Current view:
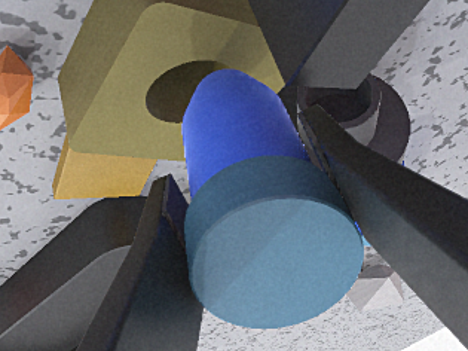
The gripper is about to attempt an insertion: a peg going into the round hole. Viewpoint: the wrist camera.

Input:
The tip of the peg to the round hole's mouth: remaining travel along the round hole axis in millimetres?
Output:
9 mm
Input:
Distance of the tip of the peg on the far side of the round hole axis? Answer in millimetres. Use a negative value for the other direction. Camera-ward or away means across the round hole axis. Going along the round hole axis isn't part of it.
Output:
-2
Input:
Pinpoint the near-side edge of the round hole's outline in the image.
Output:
(180, 64)
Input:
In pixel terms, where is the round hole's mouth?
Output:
(191, 93)
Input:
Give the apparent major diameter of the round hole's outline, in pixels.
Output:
95 px
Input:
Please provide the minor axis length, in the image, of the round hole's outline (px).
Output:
58 px
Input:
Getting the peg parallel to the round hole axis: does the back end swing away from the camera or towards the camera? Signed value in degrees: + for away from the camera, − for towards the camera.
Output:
+27.9
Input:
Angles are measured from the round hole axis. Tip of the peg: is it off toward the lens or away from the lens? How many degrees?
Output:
Away from the lens, 27.9°
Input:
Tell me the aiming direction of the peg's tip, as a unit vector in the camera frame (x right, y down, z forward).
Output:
[-0.09, -0.53, 0.84]
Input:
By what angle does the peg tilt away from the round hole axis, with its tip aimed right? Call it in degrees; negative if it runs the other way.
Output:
+2.4
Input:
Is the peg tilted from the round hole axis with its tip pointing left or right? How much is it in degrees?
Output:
right, 2.4°
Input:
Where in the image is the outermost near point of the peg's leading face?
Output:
(217, 70)
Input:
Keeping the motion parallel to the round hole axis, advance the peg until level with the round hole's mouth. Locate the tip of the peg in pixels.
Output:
(218, 79)
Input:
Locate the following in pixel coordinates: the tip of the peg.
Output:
(226, 99)
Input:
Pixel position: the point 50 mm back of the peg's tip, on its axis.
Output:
(253, 190)
